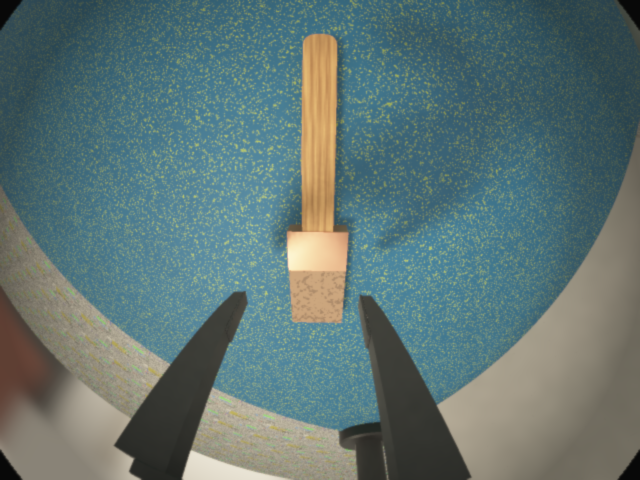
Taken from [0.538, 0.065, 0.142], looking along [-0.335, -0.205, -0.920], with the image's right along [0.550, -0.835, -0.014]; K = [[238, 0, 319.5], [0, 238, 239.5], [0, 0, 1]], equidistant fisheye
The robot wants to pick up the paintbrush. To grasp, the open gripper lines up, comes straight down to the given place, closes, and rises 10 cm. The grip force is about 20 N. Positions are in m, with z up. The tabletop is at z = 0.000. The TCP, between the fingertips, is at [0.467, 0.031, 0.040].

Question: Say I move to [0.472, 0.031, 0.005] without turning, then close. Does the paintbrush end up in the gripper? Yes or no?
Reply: Yes
